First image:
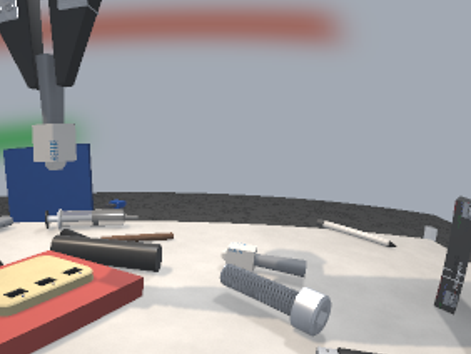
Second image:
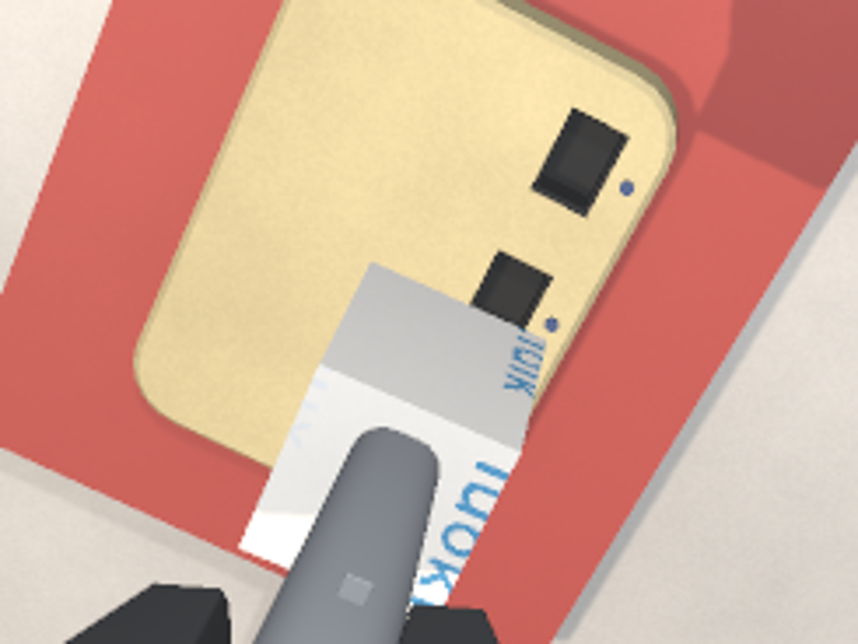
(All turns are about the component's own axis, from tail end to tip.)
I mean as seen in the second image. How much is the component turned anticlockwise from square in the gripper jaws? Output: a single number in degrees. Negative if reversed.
-22
